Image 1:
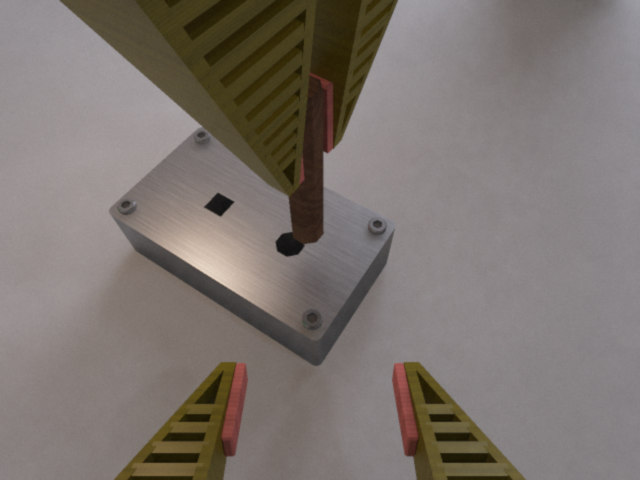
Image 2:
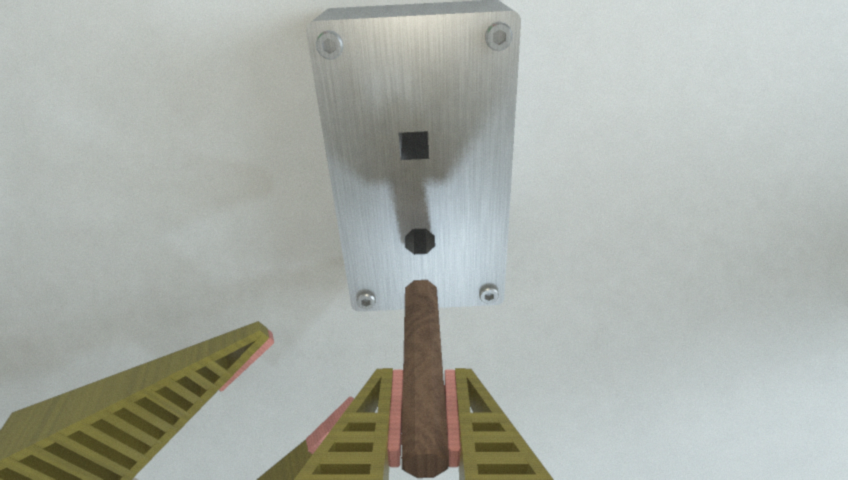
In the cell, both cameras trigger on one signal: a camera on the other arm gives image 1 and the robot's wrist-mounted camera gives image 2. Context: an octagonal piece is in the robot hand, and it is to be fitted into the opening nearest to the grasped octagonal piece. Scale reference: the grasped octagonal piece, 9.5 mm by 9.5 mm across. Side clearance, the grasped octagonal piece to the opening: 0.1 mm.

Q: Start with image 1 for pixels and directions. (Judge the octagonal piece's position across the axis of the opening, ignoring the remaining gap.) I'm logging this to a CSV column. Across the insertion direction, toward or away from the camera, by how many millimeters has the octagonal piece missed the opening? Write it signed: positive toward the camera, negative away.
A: 5.3
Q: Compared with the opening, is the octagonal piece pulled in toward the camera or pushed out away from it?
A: Pulled in
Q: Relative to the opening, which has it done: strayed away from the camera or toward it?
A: toward
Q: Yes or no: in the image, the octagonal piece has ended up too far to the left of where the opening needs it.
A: No
